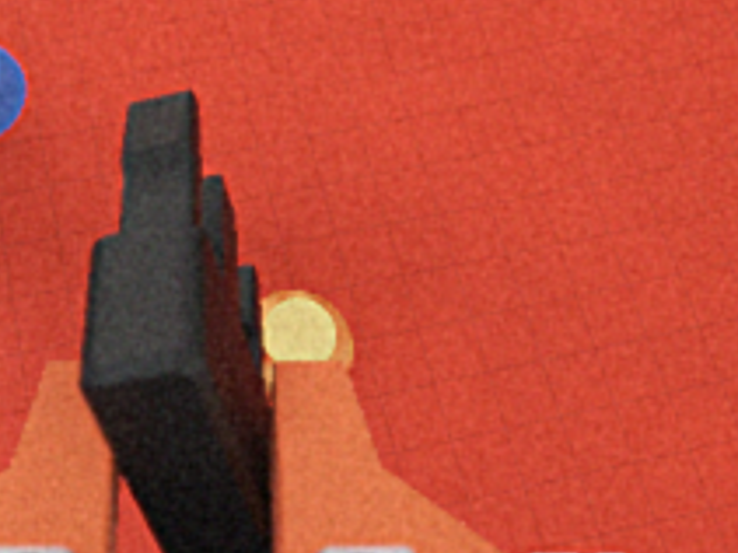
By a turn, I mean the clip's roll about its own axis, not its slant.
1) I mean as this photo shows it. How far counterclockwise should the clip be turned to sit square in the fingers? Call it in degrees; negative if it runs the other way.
-16
